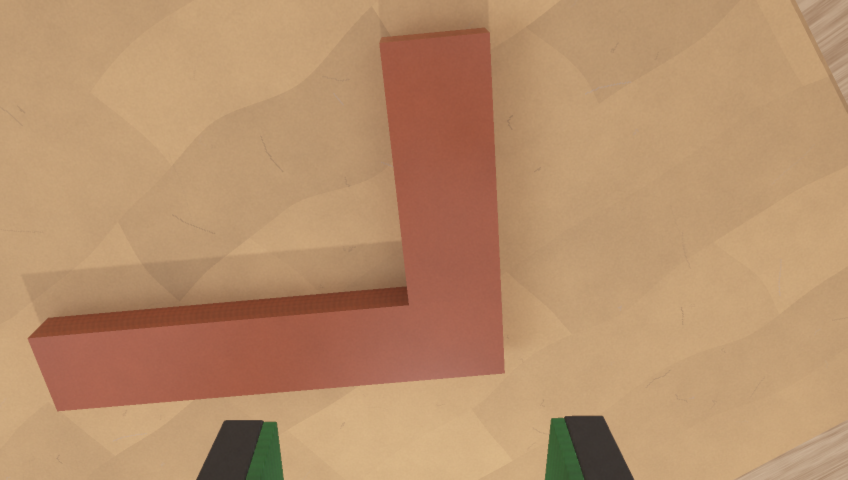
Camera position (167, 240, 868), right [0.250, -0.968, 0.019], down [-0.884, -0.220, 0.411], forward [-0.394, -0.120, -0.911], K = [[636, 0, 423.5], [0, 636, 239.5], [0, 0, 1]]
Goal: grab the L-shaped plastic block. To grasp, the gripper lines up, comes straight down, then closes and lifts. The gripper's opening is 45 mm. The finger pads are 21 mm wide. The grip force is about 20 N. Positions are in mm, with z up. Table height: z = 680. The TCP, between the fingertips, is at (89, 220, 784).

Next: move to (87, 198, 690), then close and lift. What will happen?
A finger hits the L-shaped plastic block on the way in.

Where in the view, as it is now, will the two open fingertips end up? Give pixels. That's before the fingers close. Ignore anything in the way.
(410, 260) and (554, 259)
